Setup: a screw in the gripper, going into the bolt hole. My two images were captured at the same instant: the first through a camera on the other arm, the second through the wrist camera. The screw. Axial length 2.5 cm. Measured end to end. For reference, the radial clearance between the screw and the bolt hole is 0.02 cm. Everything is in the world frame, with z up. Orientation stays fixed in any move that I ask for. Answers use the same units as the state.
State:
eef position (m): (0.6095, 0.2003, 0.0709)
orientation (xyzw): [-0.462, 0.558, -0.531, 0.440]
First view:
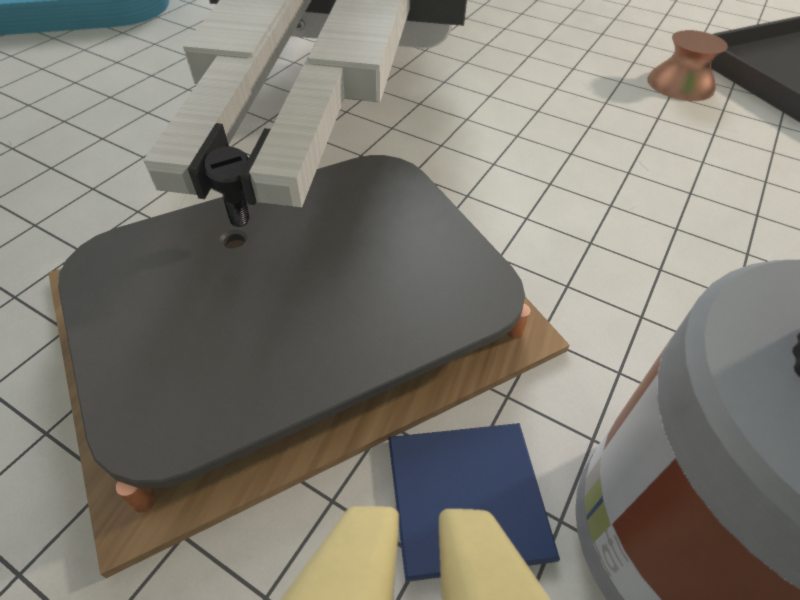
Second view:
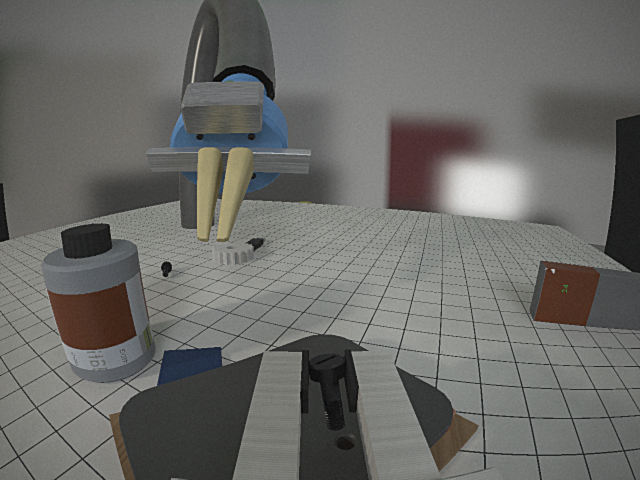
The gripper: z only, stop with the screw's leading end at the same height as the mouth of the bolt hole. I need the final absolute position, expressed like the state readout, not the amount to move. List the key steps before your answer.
Now at (0.6095, 0.2003, 0.0709)
Move by (0.0000, 0.0000, -0.0084)
x: 0.6095 + 0.0000 = 0.6095
y: 0.2003 + 0.0000 = 0.2003
z: 0.0709 - 0.0084 = 0.0625
So: (0.6095, 0.2003, 0.0625)
